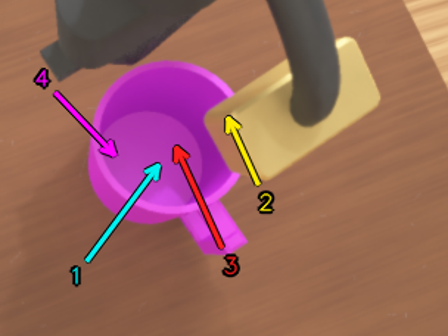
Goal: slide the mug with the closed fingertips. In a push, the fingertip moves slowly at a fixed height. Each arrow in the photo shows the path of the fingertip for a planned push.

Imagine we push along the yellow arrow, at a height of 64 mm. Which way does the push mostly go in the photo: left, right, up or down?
up

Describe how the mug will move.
It slides, and turns counterclockwise by about 30° (seen from above).
